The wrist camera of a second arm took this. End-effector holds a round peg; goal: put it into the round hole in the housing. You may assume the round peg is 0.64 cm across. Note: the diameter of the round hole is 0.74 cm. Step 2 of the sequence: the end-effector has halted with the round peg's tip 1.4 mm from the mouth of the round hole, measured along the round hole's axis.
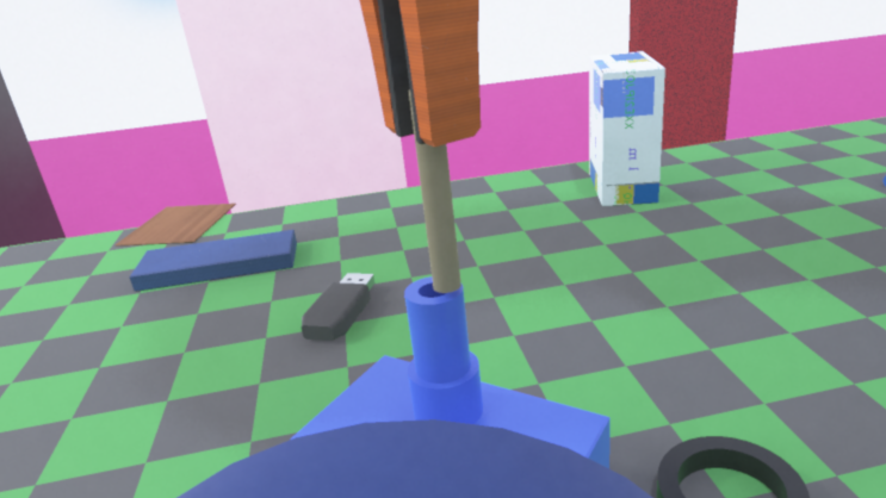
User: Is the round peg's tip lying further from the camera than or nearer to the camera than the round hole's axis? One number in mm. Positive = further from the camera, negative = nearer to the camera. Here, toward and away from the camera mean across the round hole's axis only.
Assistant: -1.6
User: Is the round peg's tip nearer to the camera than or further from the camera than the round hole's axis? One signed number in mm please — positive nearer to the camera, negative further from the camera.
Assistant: 1.6
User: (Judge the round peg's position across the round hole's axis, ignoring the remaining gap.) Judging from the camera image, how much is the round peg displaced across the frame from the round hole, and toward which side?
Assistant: 3.2 mm toward the right
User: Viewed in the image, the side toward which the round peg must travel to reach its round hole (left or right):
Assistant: Left
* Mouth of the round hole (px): (433, 289)
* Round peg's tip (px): (447, 286)
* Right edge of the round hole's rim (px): (449, 287)
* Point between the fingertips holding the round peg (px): (432, 134)
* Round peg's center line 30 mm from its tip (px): (432, 158)
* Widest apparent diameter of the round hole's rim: 32 px
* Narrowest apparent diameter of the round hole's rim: 15 px
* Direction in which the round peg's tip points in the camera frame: [0.08, 0.90, 0.43]
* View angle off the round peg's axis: 62°
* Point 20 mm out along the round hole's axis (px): (423, 209)
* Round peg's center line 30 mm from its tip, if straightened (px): (433, 159)
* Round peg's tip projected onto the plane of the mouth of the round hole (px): (447, 291)
